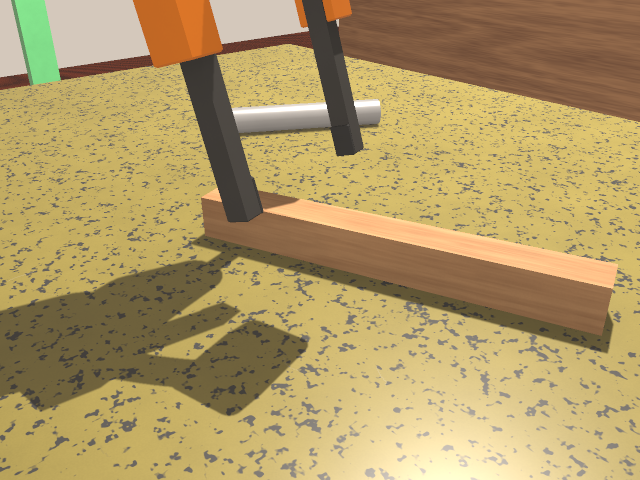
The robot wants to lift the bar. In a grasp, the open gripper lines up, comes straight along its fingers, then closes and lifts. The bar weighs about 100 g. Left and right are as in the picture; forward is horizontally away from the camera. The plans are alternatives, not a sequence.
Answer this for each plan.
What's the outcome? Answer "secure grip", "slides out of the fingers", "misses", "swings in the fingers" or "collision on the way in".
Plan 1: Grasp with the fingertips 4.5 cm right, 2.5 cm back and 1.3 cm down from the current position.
misses
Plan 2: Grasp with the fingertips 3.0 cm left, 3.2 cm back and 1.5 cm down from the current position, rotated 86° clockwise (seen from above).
misses
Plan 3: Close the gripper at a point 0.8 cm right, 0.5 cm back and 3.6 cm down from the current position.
secure grip
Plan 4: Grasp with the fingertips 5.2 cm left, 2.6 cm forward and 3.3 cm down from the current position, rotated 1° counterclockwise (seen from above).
secure grip
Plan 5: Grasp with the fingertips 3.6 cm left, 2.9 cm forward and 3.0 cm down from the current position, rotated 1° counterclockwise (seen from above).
secure grip
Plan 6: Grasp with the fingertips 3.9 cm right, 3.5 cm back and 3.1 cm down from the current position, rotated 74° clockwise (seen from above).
collision on the way in
